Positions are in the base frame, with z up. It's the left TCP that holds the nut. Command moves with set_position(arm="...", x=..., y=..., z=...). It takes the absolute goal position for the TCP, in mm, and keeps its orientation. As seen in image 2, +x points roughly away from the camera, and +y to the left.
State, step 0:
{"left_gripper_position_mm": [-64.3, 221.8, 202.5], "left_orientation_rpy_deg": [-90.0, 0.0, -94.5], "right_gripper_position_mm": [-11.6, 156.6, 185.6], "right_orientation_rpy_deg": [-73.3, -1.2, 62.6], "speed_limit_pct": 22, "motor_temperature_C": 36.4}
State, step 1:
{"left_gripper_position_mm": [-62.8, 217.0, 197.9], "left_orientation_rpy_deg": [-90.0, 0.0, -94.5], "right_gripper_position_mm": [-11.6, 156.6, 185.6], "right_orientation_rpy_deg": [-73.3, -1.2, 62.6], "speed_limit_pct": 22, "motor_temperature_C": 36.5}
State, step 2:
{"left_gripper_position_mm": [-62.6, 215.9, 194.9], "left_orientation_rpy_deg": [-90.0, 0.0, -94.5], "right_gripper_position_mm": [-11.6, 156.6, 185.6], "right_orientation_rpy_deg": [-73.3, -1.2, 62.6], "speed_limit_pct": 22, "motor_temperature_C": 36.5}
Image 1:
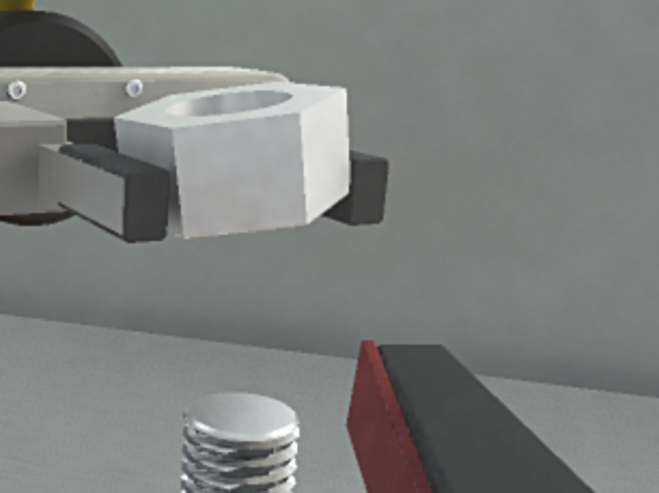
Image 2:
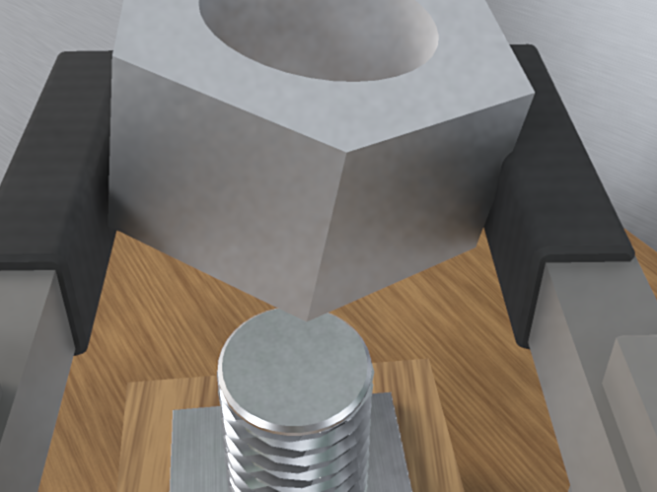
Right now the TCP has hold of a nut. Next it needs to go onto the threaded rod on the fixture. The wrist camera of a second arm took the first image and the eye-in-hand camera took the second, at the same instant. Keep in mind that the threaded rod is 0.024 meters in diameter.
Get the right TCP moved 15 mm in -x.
set_position(arm="right", x=-26.6, y=156.6, z=185.6)
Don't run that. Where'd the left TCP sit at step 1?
[-62.8, 217.0, 197.9]
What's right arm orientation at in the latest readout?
[-73.3, -1.2, 62.6]
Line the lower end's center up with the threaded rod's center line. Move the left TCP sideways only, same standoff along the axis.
set_position(arm="left", x=-56.2, y=215.5, z=194.9)
